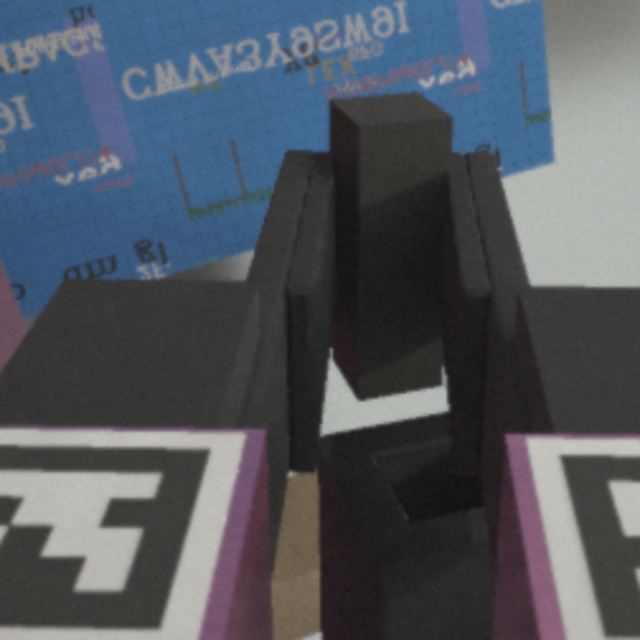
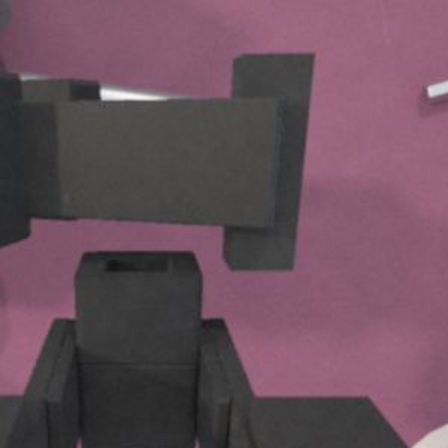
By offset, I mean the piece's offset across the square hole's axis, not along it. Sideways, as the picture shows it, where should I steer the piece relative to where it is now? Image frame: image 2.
Further left

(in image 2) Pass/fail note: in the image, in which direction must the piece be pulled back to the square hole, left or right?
Left
